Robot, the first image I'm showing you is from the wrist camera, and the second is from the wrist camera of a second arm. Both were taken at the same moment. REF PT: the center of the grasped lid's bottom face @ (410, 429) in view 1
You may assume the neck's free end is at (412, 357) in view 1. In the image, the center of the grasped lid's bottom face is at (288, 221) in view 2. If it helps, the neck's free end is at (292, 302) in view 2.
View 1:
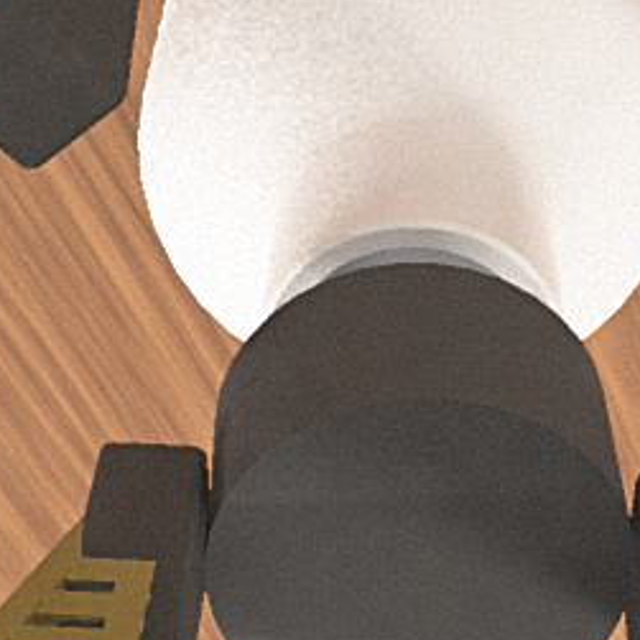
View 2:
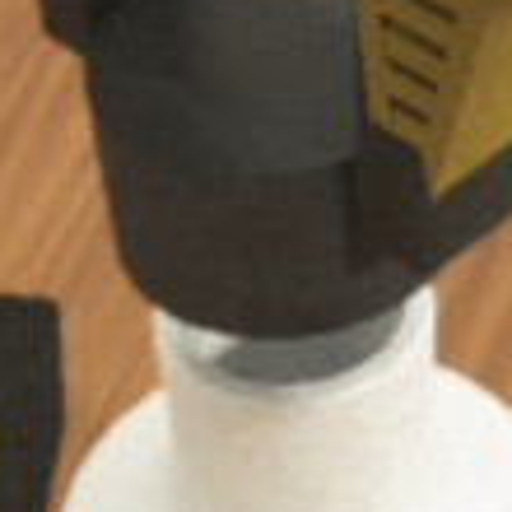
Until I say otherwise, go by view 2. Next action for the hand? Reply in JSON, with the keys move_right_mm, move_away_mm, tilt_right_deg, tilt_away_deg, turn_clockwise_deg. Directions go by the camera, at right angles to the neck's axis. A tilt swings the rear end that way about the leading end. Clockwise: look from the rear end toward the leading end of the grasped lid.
{"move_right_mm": -0.3, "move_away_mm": -0.1, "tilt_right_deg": 2, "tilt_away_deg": -1, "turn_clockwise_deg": 0}
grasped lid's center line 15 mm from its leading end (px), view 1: (418, 546)
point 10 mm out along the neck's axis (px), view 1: (412, 425)
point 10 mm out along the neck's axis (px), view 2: (285, 223)
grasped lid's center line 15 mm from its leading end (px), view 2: (272, 88)
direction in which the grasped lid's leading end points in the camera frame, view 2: [0.08, 0.71, 0.70]
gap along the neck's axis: 10.1 mm
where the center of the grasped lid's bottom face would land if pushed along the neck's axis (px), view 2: (295, 301)
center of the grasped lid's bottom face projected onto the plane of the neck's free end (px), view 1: (410, 359)
